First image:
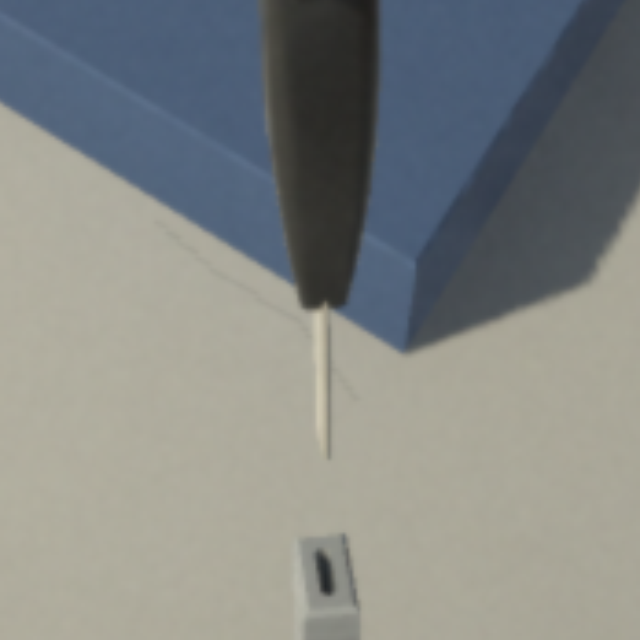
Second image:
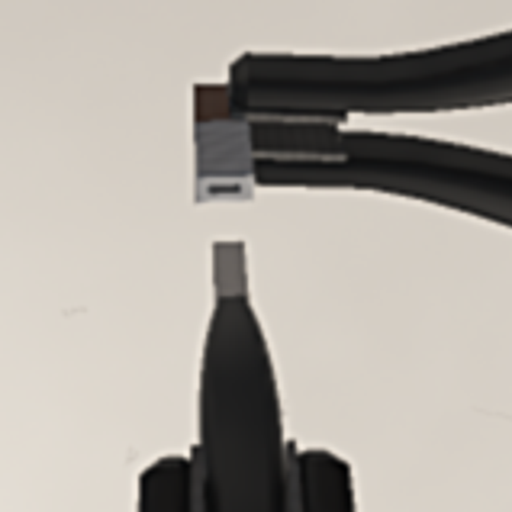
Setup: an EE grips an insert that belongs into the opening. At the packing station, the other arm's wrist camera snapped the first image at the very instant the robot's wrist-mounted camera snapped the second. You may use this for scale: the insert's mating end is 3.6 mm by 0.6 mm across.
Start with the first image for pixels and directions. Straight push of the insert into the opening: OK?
Yes. It's lined up and straight, so slide it straight in.
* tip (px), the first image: [323, 440]
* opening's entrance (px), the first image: [325, 571]
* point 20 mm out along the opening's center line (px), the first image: [322, 339]
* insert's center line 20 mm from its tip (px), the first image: [320, 188]
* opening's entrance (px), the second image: [224, 189]
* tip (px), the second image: [228, 243]
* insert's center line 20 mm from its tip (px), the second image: [235, 357]
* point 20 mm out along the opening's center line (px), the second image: [230, 287]
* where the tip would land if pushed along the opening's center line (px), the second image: [224, 189]
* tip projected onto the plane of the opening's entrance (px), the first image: [325, 571]
